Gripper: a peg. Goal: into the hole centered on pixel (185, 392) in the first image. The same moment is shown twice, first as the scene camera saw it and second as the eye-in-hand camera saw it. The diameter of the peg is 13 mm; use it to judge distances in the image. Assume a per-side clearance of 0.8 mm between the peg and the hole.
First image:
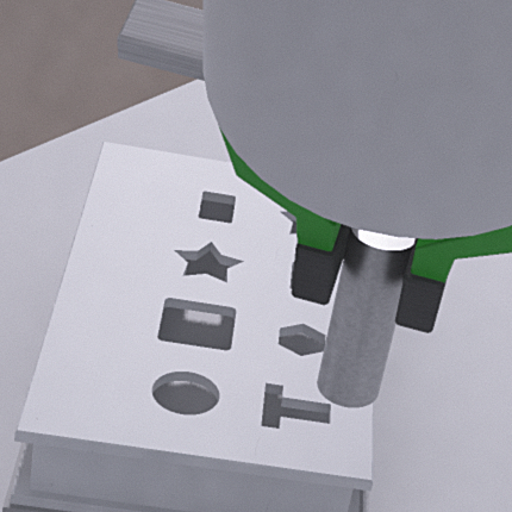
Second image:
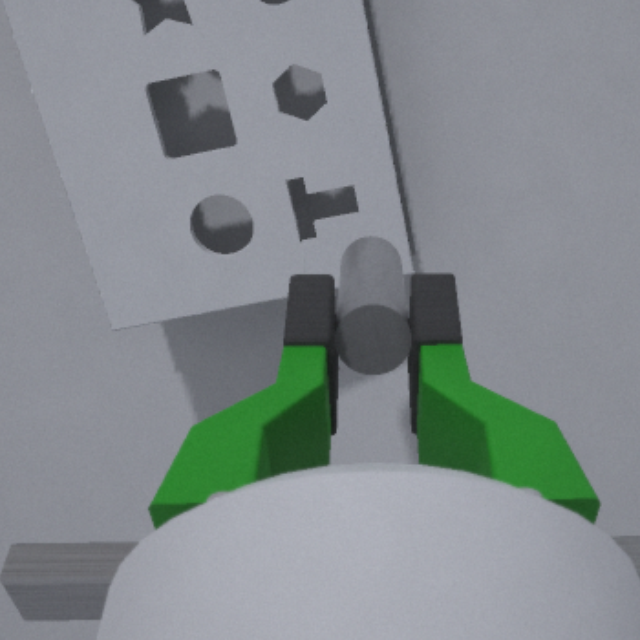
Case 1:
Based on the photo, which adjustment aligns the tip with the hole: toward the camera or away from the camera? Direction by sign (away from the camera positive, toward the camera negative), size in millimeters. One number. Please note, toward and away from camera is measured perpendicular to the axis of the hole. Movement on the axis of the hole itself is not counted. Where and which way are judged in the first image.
9.3
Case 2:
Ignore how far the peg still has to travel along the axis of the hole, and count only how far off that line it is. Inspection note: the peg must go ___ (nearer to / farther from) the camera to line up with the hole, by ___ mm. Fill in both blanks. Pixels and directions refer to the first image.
Farther from, 9.3 mm
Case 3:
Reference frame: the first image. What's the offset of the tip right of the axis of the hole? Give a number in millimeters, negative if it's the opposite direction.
33.2
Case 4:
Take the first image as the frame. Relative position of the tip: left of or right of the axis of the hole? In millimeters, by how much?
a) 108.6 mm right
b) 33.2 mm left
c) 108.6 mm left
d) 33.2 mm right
d
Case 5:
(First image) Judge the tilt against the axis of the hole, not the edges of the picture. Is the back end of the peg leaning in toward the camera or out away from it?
toward
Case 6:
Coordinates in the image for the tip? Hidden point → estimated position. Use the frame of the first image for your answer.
(347, 386)
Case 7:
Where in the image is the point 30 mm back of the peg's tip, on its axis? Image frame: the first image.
(374, 271)
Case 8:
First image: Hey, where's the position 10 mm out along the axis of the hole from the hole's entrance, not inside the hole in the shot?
(191, 356)
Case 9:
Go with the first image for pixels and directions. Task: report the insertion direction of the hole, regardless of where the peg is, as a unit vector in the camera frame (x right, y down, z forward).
[-0.20, 0.79, 0.58]
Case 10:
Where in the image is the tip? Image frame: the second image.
(371, 265)
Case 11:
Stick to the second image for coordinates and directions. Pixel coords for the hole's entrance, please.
(221, 226)
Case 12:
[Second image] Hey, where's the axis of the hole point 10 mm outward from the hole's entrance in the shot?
(214, 237)
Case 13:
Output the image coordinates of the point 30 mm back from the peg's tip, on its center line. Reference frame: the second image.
(372, 318)
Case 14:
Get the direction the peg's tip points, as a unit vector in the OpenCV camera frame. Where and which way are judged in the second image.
[-0.02, -0.39, 0.92]
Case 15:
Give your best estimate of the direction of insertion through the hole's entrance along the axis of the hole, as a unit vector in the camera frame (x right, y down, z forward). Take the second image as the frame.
[-0.01, -0.37, 0.93]
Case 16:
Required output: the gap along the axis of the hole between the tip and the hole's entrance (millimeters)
17.0 mm
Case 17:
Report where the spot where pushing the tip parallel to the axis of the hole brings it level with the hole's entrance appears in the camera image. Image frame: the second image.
(371, 245)
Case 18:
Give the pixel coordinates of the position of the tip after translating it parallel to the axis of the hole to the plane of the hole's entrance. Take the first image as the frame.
(334, 447)
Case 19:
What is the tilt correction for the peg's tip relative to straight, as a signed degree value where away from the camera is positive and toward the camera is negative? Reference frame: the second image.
+2°
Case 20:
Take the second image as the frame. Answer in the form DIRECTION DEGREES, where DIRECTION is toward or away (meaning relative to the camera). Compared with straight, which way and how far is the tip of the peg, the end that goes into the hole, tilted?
toward 2
